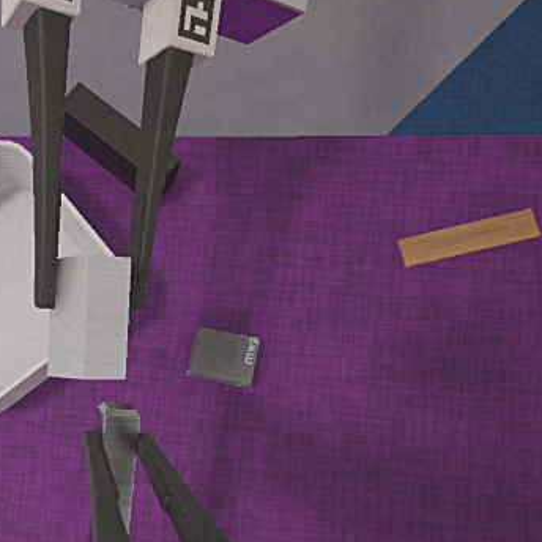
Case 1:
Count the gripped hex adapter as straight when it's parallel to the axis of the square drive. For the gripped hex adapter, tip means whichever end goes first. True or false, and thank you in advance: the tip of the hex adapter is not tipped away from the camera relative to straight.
True

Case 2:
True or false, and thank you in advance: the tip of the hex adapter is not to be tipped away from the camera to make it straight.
False

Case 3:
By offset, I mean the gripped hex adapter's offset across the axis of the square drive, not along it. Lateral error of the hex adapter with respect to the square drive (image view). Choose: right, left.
Left

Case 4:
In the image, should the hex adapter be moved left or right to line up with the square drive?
Right

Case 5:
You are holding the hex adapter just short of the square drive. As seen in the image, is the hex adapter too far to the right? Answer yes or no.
No

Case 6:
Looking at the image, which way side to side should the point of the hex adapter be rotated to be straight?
Left
